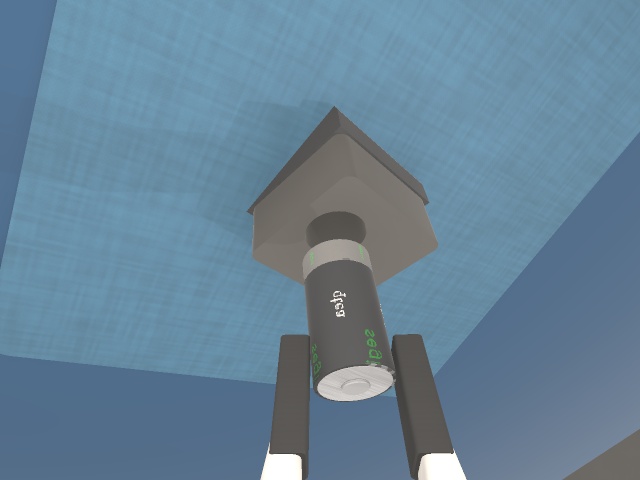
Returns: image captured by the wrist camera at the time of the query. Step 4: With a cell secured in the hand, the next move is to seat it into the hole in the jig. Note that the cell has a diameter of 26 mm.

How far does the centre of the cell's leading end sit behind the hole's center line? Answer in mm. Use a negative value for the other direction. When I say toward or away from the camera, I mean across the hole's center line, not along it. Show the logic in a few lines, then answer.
Tip at (335, 261), hole at (335, 234)
Gap along the axis ≈ 18.9 mm
Pushed straight in, it lands at (330, 227)
Its miss has a component of 7.4 px toward the viewer
Scale that way ≈ 1.65 px/mm
Offset = 7.4 / 1.65 = 4.5 mm
Answer: -4.5
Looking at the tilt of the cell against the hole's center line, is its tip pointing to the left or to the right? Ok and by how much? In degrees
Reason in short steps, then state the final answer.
Tip at (335, 261)
50 mm back along its center line: (355, 384)
If it were straight, that would be at (353, 385)
The difference has a component of 1.9 px to the right
At about 3.26 px/mm, that's 1.9 / 3.26 = 0.6 mm
Its tail end leans asin(0.6 / 50) = 1° that way, so its tip points to the left
Answer: left, 1°
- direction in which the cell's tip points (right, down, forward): [-0.09, -0.72, 0.69]
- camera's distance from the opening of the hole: 18.1 cm
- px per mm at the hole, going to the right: 2.3
